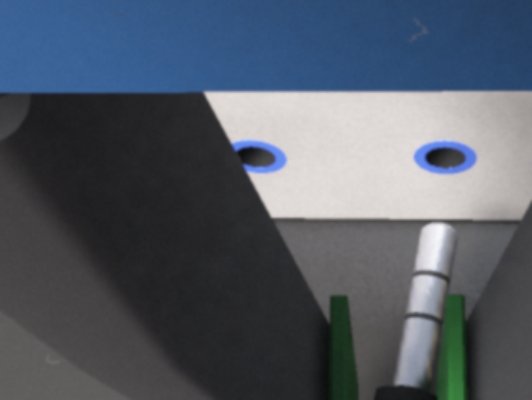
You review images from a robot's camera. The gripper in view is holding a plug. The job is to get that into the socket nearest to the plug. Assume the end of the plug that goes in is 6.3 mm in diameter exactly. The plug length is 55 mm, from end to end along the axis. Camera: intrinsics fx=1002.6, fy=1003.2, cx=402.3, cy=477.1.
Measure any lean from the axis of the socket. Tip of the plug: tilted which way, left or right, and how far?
8° to the right
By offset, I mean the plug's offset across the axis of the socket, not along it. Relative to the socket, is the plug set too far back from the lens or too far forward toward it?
Too far back from the lens, 7.8 mm.
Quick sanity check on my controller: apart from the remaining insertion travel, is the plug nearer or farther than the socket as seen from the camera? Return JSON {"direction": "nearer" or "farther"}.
{"direction": "farther"}
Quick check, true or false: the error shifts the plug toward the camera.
False
